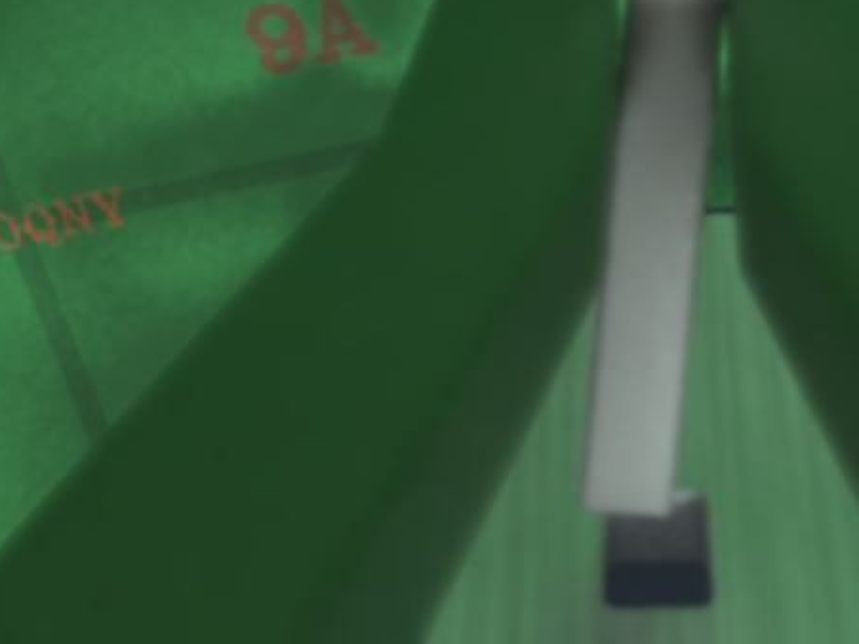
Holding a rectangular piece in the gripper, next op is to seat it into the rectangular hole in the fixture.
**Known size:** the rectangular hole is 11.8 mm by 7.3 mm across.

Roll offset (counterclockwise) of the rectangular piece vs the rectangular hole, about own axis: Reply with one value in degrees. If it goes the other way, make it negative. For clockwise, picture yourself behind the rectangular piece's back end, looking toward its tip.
-1
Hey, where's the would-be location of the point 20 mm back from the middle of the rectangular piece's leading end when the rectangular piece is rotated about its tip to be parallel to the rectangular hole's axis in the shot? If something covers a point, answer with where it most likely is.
(620,209)
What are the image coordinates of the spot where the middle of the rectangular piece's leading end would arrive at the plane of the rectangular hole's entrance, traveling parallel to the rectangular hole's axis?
(626,556)
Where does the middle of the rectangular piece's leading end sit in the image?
(625,478)
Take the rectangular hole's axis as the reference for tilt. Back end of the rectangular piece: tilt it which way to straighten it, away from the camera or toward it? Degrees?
Toward the camera, 8°
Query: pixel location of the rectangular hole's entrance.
(656,548)
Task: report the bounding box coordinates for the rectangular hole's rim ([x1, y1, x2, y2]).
[601, 491, 715, 609]
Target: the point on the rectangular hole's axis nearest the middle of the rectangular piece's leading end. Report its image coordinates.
(656,470)
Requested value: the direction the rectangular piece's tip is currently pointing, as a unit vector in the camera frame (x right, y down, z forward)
[-0.09, 0.97, 0.24]
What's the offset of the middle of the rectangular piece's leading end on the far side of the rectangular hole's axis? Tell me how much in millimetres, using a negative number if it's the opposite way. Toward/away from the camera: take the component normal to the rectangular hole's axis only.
-1
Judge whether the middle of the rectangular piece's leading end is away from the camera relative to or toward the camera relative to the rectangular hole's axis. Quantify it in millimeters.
1 mm toward
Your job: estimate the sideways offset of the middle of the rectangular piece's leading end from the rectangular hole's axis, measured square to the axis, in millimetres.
2
